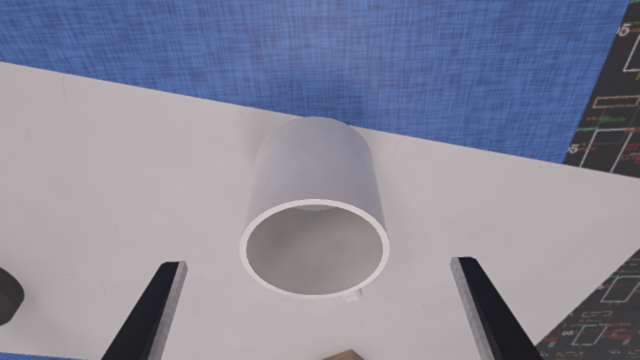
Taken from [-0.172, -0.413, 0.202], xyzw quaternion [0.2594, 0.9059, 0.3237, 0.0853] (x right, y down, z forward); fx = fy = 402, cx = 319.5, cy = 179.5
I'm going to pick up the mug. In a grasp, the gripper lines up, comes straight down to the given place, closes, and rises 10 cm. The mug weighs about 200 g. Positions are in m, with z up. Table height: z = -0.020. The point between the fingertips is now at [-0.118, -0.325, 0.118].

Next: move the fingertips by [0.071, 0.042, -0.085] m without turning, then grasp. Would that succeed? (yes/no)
yes
